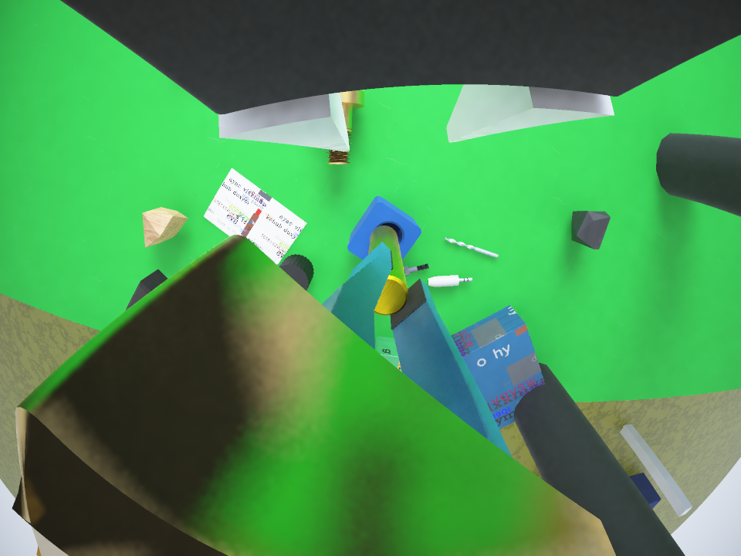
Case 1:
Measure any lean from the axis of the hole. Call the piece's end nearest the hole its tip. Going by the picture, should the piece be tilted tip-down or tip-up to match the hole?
tip-down

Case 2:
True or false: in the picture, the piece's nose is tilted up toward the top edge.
True

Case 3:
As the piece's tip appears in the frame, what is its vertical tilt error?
Tip tilted up

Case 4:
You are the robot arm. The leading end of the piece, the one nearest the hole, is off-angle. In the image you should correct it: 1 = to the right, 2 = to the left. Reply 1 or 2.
2

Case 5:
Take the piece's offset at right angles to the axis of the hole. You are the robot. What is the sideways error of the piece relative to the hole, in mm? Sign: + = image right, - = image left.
-3.8 mm

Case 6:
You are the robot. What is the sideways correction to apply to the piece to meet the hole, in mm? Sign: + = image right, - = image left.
+3.8 mm

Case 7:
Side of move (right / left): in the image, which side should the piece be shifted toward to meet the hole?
Right
